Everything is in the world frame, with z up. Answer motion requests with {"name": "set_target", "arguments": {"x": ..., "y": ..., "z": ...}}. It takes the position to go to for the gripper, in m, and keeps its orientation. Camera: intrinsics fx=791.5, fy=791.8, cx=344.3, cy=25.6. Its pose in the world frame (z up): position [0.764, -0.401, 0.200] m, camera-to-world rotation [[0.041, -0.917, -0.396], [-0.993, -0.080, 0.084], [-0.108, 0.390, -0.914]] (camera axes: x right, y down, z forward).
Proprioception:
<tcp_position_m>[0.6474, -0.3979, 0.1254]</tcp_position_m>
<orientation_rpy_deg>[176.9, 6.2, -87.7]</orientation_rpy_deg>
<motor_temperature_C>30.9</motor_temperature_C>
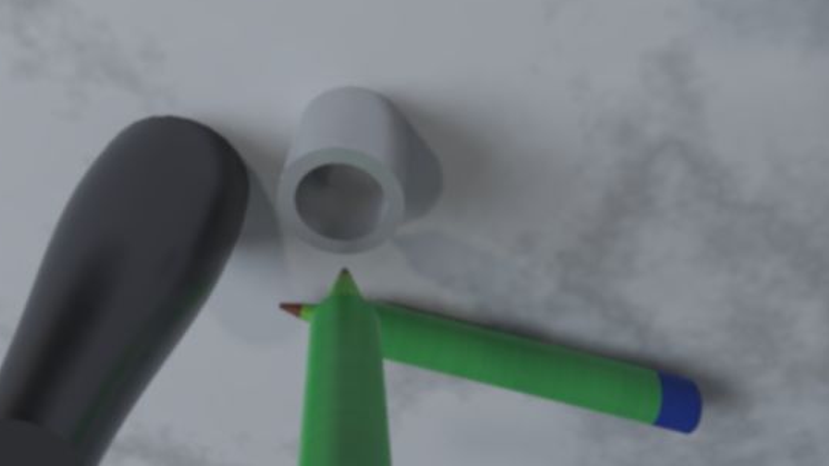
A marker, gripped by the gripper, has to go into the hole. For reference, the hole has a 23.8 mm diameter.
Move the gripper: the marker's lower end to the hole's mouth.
{"name": "set_target", "arguments": {"x": 0.6664, "y": -0.3957, "z": 0.1225}}
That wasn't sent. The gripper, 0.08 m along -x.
{"name": "set_target", "arguments": {"x": 0.5674, "y": -0.3979, "z": 0.1254}}
